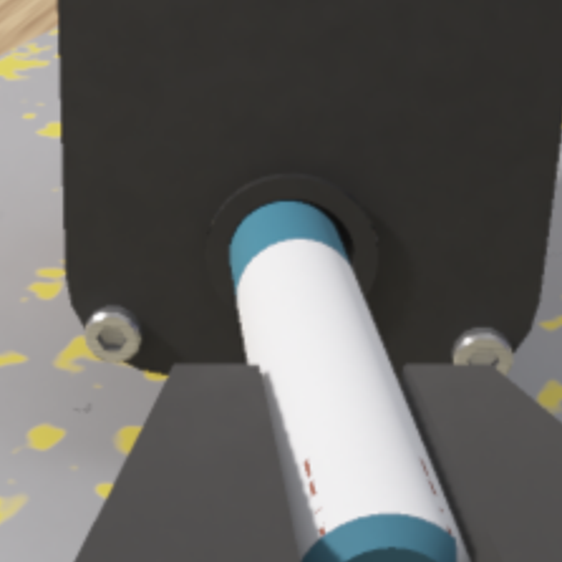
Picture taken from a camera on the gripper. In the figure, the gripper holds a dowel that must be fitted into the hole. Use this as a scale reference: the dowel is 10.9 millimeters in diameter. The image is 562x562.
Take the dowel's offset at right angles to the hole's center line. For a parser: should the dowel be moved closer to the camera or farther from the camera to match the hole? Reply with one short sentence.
It should be moved farther from the camera.
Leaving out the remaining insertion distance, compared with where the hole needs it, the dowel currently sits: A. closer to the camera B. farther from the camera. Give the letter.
A
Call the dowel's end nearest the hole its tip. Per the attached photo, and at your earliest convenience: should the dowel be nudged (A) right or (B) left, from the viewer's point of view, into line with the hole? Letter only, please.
A
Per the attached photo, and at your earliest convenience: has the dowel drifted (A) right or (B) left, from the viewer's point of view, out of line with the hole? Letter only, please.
B
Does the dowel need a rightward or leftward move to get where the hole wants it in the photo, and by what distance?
Rightward, 1 mm
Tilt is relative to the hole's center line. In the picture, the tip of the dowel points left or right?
left
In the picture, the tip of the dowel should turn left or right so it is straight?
right
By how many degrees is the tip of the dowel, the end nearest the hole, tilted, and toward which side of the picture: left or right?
8° to the left
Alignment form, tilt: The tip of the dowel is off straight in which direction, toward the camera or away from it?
The tip is off straight by 4° away from the camera.
